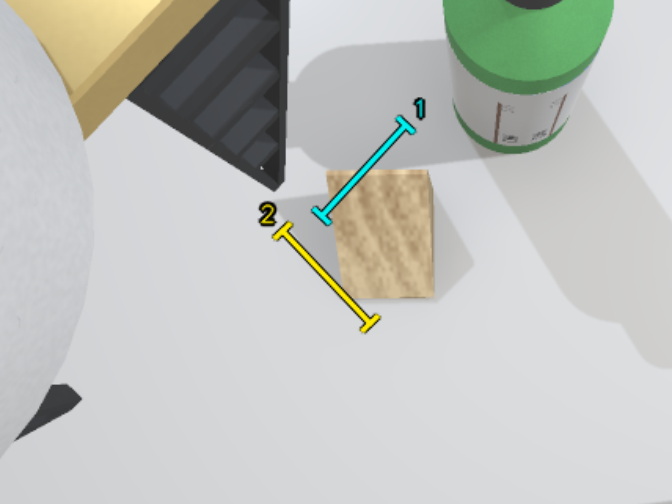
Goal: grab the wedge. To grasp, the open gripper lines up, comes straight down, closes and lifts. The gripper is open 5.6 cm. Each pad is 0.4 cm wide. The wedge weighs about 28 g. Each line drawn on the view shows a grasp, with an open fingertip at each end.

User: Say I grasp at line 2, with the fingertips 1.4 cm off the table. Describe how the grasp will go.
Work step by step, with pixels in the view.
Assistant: Open fingertips: [282, 230] and [370, 323]
Way in: clear.
Between the pads: nothing. They close 0.5 cm to the side of it.
Answer: The fingers miss it, and close on air.
